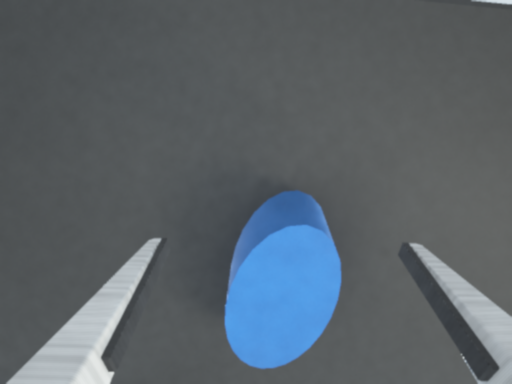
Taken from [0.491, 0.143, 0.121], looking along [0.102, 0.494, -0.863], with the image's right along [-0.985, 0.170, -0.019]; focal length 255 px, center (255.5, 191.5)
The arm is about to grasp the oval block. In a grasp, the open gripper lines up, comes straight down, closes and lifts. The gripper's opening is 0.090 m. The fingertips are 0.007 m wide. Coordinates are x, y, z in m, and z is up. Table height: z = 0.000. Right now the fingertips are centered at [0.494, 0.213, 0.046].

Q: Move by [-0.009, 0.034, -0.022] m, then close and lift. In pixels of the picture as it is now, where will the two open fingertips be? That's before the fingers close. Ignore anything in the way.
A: [219, 262] and [391, 265]

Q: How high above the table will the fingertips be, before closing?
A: 0.024 m

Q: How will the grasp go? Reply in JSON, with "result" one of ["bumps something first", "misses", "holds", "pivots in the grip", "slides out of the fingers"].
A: {"result": "holds"}

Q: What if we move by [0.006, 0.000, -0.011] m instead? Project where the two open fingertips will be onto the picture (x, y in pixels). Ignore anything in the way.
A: [164, 229] and [374, 233]

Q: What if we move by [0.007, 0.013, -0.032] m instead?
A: [184, 223] and [354, 226]

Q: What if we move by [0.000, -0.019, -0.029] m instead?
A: [175, 169] and [373, 172]

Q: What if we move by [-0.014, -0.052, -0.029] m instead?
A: [180, 88] and [415, 90]
